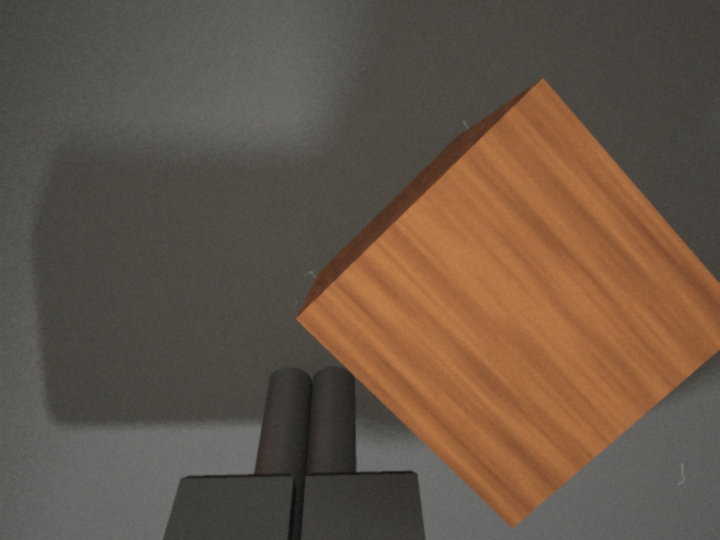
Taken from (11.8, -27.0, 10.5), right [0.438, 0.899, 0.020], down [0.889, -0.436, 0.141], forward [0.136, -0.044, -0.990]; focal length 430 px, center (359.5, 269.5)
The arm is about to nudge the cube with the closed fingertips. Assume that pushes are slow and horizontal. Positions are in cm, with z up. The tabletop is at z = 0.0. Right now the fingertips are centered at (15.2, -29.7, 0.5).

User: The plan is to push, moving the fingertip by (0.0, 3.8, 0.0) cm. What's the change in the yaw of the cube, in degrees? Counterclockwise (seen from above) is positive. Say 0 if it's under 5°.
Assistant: 33
